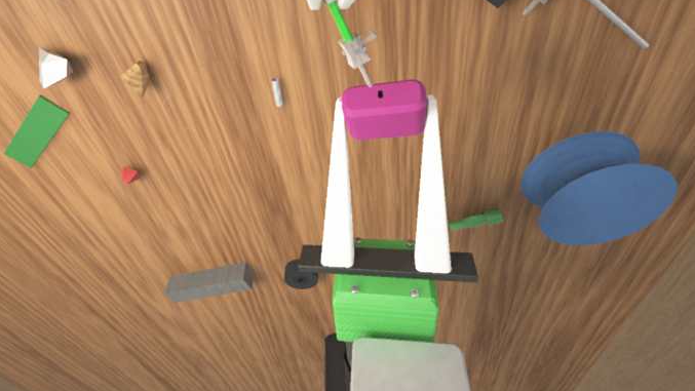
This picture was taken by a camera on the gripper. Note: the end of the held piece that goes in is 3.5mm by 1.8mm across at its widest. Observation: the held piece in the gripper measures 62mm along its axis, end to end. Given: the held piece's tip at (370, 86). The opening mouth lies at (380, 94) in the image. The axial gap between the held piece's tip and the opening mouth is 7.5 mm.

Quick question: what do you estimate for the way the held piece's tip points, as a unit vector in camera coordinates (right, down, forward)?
[0.47, 0.75, 0.46]

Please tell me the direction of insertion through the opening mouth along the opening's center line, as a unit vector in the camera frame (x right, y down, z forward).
[0.26, 0.42, 0.87]

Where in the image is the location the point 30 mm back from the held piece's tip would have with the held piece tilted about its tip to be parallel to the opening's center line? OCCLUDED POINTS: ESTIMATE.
(361, 36)

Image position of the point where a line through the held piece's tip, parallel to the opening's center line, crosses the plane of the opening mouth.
(372, 95)

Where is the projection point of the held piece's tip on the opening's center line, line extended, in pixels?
(378, 84)

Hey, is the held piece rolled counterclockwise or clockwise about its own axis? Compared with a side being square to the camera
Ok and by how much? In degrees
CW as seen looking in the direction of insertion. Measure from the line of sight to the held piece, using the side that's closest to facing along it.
Hard to tell from this view: somewhere between 11 degrees clockwise and 24 degrees counterclockwise. I'd look again from closer, or from another side.

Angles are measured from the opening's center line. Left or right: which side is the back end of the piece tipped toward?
Left

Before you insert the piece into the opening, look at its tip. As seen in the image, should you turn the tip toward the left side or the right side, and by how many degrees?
The left side, 13 degrees

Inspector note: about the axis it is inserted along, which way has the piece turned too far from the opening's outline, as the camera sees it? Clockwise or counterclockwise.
counterclockwise

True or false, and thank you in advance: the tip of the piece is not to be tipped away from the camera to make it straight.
False

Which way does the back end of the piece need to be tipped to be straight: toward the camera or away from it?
The back end needs to be tipped toward the camera.

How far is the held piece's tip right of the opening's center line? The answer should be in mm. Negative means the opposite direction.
-3.4

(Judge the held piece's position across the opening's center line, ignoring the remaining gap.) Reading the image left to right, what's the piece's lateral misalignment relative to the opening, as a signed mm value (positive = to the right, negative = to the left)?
-3.4 mm
